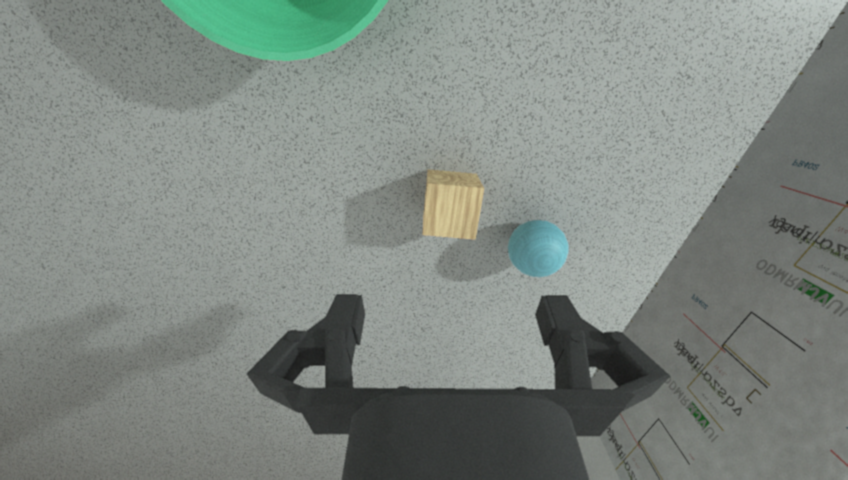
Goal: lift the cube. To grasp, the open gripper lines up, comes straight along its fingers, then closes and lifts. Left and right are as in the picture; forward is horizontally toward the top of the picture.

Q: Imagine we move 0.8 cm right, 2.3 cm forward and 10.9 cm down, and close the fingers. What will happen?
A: It's held firmly, and lifts cleanly.

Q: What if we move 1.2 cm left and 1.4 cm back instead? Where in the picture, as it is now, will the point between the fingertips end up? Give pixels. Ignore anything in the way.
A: [423, 329]

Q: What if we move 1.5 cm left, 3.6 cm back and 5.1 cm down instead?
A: [419, 301]

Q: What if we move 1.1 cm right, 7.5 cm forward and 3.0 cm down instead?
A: [477, 116]

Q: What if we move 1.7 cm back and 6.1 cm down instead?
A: [443, 267]
